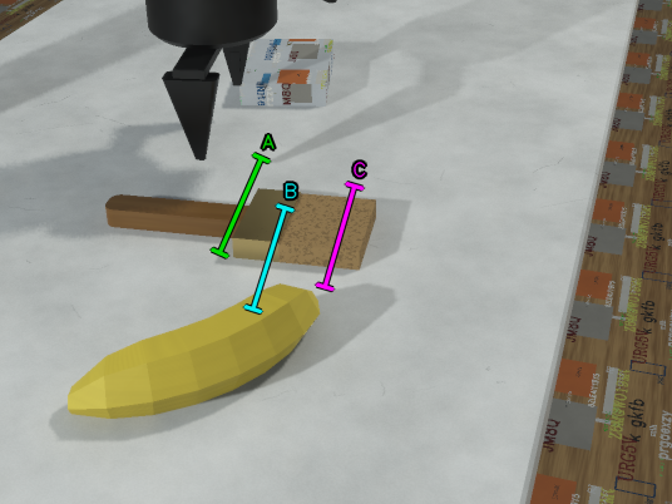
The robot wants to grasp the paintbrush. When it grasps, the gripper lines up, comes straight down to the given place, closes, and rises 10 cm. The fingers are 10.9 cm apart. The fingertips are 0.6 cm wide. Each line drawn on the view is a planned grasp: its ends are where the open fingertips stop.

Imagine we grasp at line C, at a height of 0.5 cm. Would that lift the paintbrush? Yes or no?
Yes
